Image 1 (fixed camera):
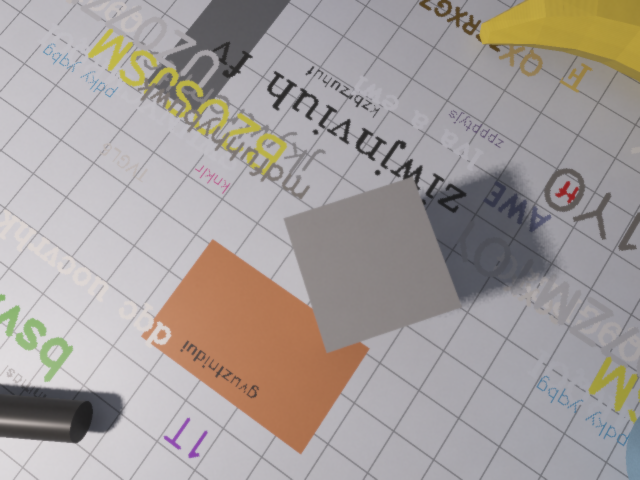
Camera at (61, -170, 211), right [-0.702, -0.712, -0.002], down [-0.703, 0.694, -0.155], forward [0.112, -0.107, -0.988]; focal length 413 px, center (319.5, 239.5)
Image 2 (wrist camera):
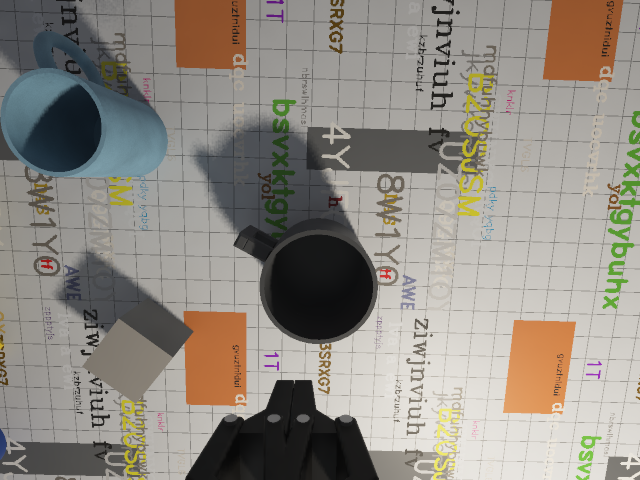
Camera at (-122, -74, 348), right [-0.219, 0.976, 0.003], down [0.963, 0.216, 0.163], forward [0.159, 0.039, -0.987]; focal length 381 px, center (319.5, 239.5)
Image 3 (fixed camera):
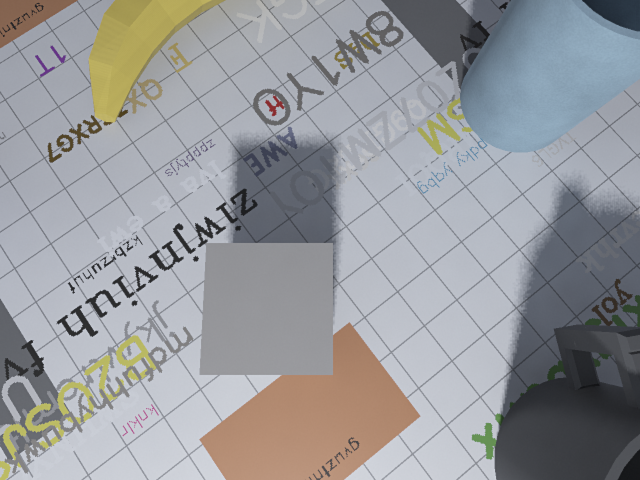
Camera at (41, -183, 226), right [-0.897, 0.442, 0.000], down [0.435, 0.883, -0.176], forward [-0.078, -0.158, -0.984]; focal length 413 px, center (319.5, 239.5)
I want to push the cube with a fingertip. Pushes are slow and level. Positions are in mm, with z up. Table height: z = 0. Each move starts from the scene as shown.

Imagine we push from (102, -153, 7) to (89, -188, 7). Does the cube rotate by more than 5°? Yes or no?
Yes

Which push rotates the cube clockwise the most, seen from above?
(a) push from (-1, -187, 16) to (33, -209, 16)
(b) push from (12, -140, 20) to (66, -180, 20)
(b)
